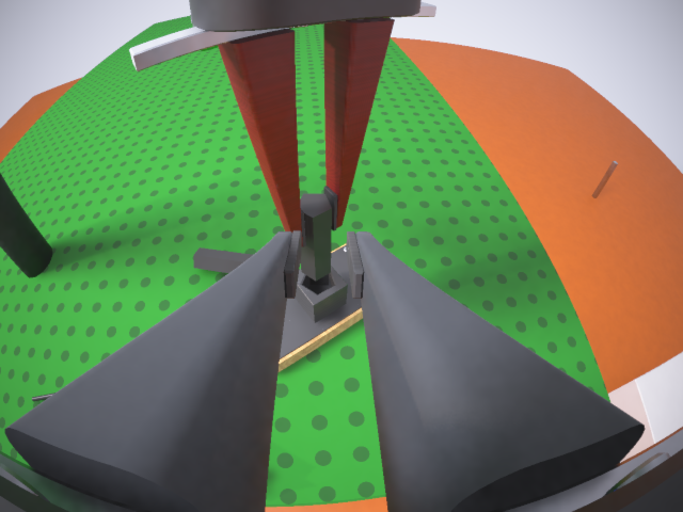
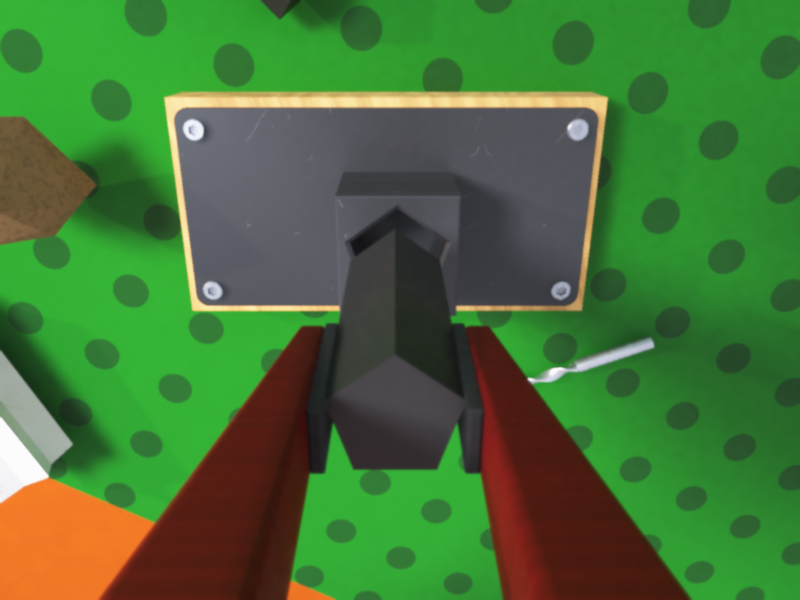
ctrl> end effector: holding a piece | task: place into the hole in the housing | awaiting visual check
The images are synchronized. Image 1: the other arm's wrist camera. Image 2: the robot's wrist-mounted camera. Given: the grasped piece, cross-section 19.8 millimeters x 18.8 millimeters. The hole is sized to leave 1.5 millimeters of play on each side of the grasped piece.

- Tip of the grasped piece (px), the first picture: x=316, y=268
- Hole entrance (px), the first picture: x=318, y=279
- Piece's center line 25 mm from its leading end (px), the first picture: x=315, y=244
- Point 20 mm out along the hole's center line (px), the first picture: x=317, y=262
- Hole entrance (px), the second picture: x=397, y=258
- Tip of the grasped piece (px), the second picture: x=395, y=273
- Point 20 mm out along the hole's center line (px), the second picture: x=398, y=289
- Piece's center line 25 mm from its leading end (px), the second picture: x=395, y=320
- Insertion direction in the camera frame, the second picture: [0.00, -0.40, 0.92]
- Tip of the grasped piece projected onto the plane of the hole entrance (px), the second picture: x=395, y=255
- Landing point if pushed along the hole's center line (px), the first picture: x=316, y=279

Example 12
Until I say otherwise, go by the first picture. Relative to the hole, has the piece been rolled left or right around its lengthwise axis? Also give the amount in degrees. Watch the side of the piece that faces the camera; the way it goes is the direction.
0°

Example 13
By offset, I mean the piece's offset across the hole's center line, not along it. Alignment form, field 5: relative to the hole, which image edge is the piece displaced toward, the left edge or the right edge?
Left edge

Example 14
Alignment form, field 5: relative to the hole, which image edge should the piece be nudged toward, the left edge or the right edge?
Right edge

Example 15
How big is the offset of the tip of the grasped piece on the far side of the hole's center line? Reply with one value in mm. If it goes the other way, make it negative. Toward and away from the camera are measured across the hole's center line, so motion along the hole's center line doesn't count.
0

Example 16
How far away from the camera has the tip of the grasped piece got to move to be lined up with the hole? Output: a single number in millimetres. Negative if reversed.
0
